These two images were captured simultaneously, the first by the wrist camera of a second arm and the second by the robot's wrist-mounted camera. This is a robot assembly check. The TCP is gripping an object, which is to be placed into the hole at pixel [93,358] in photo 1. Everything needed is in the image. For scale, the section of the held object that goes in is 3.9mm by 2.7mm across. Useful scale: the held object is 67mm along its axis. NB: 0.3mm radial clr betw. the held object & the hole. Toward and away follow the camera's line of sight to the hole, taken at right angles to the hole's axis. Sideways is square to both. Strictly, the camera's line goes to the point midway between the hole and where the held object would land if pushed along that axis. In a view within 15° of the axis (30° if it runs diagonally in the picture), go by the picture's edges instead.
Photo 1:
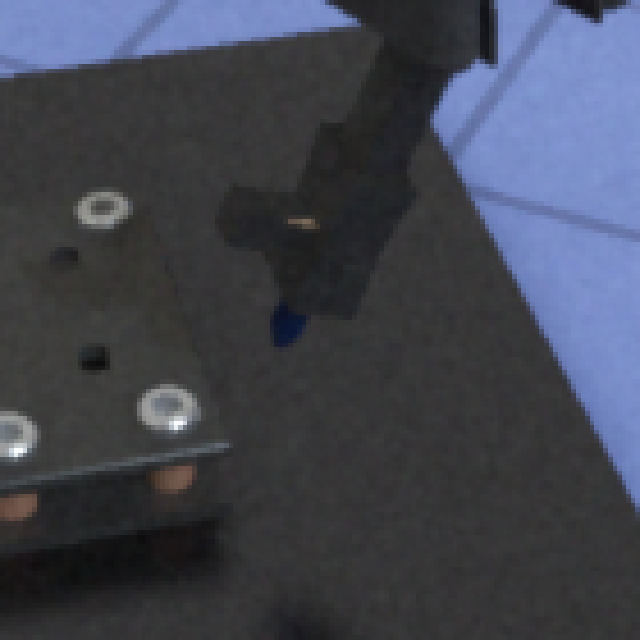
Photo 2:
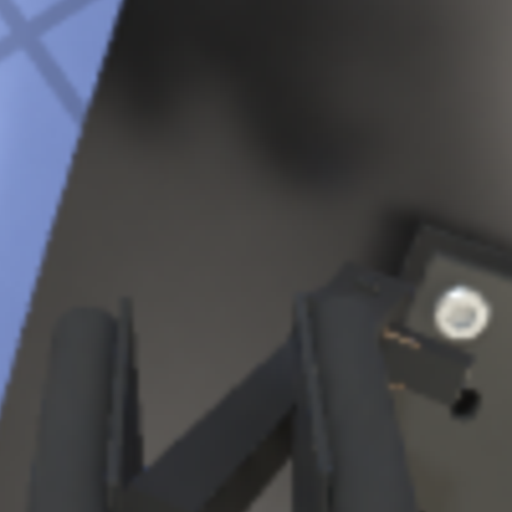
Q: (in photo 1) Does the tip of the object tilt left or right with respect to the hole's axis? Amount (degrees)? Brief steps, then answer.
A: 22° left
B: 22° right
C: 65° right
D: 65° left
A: Tip at (277, 342)
30 mm back along its center line: (391, 113)
If it were straight, that would be at (276, 103)
The difference has a component of 115.7 px right
At about 10.35 px/mm, that's 115.7 / 10.35 = 11.2 mm
Its tail end leans asin(11.2 / 30) = 22° that way, so its tip points left
So: A
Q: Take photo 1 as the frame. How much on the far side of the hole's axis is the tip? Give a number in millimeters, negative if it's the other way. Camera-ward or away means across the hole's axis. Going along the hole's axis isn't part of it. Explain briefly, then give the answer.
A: Photo 1: tip at (277, 342), hole at (93, 358)
Photo 2: tip at (381, 300), hole at (466, 405)
Let g be the gap along the axis, d the offset away from photo 1's camera, and s the offset to the right in photo 1
s ≈ 19.4 mm
In photo 1 it looks 0.3 mm out along the axis: 0.76 g + 0.65 d - 0.03 s = 0.3
In photo 2 it looks -4.3 mm across the axis (right is positive): -0.8 d - 0.6 s = -4.3
Solving: g = 9.0 mm, d = -9.2 mm
So: -9.2
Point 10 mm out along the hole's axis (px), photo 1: (89, 286)
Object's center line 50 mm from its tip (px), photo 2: (235, 454)
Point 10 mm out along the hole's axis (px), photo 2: (481, 446)
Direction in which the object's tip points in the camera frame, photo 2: [0.30, -0.37, 0.88]
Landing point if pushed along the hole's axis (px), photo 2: (371, 269)
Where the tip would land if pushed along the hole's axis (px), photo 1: (278, 408)
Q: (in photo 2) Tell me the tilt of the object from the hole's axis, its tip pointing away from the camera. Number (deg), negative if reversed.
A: +16
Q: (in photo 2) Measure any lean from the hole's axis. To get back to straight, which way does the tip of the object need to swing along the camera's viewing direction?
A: Toward the camera
